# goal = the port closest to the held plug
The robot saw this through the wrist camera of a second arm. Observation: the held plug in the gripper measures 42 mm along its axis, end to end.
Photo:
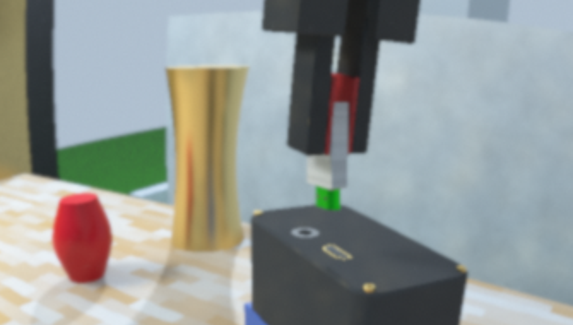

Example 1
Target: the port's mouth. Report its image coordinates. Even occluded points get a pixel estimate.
(336, 252)
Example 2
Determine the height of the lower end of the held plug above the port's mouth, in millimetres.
18.9 mm
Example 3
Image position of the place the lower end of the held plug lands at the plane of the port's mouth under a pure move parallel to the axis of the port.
(324, 251)
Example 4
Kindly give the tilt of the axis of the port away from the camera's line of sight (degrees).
69.2°
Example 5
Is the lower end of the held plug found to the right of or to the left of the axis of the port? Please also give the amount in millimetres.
Left, 4.8 mm
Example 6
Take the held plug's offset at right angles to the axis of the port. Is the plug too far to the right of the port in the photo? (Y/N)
N
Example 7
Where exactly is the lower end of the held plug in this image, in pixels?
(326, 207)
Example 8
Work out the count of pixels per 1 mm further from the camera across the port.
0.9
